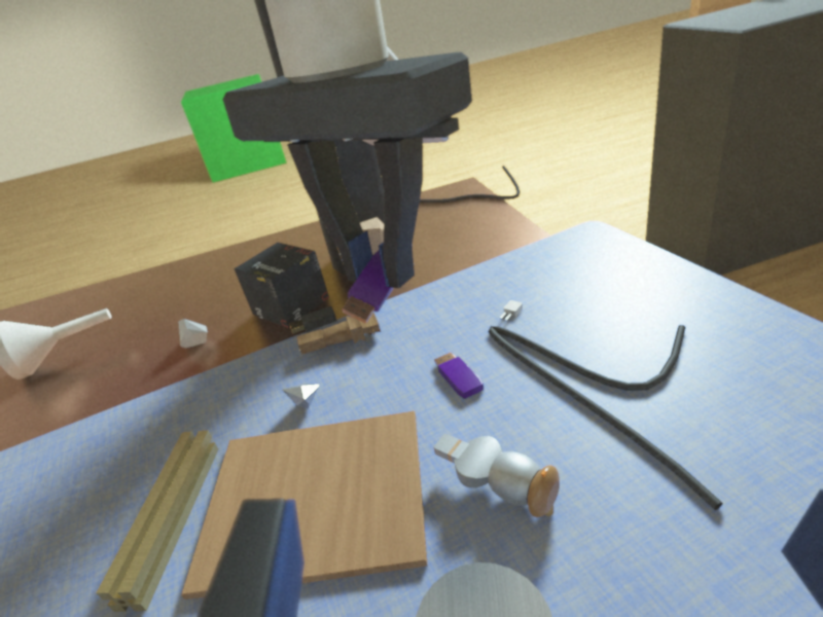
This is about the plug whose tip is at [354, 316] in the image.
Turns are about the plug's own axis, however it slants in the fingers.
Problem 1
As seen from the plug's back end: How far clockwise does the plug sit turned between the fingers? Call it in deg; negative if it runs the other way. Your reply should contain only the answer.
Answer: -27
